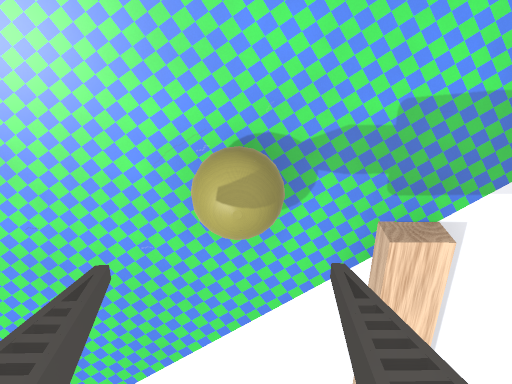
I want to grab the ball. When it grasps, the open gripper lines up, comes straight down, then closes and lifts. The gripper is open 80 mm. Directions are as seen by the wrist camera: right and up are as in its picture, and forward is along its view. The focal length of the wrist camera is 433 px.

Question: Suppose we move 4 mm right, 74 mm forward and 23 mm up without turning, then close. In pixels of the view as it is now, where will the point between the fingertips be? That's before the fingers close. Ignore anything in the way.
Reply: (238, 203)

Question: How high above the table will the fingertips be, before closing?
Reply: 31 mm

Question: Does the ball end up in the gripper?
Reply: Yes

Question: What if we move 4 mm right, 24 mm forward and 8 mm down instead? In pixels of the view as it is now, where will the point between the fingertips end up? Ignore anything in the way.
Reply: (235, 280)
